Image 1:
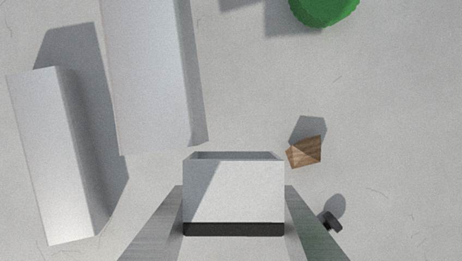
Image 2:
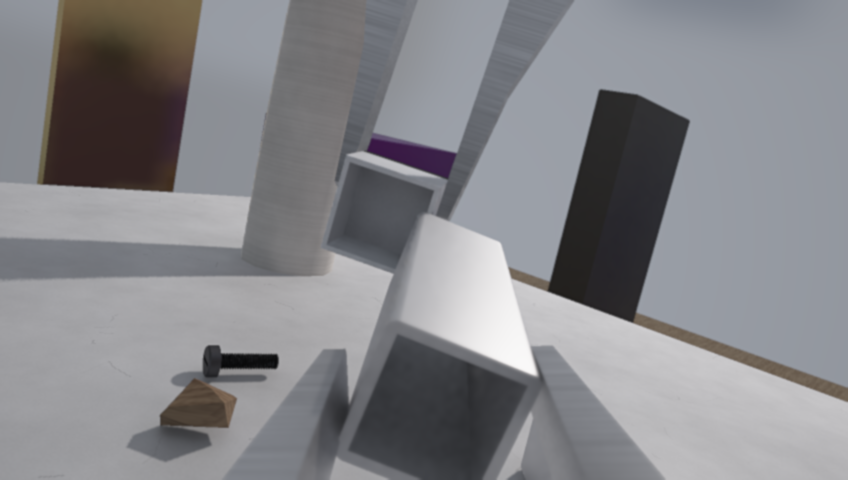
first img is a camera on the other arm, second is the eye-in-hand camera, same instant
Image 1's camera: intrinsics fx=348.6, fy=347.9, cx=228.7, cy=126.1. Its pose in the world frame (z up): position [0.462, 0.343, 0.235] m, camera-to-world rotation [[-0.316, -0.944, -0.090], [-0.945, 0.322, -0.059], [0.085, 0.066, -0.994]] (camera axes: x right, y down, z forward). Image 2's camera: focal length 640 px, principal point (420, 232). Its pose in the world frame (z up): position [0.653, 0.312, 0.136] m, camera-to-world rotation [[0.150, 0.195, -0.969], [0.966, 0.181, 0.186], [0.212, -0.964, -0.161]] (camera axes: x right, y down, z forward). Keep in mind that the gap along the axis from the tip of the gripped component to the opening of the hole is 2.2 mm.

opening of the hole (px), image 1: (233, 154)
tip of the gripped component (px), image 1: (168, 147)
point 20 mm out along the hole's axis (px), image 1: (233, 102)
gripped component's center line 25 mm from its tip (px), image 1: (159, 86)
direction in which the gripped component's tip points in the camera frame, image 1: [0.13, 0.99, 0.01]
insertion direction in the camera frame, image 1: [0.00, 1.00, 0.01]
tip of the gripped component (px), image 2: (444, 267)
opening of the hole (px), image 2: (379, 218)
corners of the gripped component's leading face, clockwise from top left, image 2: (420, 209), (504, 244), (468, 322), (386, 290)
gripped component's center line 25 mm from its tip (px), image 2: (443, 290)
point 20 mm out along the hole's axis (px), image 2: (363, 228)
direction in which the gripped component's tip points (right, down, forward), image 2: [0.05, -0.22, 0.97]
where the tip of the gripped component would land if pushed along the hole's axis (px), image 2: (445, 265)
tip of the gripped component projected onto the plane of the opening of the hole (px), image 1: (168, 153)
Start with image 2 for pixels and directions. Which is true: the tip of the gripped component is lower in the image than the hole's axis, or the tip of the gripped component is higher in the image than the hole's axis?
lower
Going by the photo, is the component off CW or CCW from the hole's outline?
It's off 5° CW.
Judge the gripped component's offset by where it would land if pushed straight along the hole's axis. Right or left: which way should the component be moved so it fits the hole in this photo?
left
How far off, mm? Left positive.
-23.0 mm
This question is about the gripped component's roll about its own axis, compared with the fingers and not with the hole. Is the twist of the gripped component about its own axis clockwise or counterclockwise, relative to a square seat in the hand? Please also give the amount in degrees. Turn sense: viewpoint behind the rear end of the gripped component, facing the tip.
23° clockwise
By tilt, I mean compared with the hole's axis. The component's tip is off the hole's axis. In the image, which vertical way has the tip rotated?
Up
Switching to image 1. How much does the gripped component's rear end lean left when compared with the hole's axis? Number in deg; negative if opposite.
+8
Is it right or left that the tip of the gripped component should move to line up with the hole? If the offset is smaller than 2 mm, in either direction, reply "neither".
right
